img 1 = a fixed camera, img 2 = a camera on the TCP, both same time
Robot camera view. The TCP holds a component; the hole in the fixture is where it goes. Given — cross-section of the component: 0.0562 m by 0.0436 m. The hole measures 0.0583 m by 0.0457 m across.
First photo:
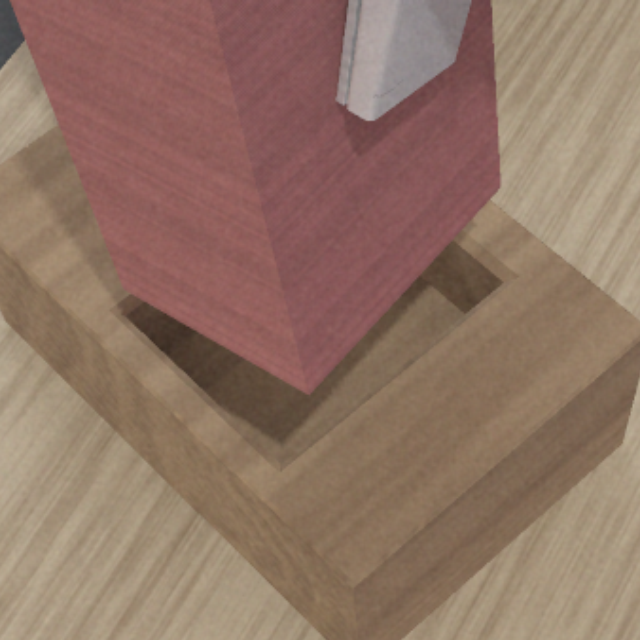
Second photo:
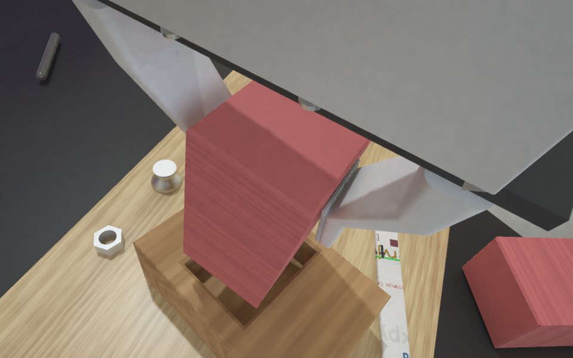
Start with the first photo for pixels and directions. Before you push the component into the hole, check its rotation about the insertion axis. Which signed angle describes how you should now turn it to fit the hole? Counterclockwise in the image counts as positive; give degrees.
-9.4°

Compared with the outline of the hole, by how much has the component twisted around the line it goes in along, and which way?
Anticlockwise, 9.4°.

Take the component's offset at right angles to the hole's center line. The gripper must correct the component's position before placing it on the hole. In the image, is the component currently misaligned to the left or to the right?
To the right

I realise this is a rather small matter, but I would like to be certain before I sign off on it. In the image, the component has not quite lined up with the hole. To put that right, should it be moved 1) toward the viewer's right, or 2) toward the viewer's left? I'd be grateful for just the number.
2

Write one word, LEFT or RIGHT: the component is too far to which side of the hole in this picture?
RIGHT

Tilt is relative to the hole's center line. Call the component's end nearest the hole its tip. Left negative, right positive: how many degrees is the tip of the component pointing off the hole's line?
4.4°

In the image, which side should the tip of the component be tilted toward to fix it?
Left

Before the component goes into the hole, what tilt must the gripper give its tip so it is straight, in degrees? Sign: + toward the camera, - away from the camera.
-5.9°

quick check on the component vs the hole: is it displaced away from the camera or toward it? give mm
toward the camera, 1.1 mm

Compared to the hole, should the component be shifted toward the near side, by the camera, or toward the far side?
Toward the far side, 1.1 mm.

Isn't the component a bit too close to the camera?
Yes
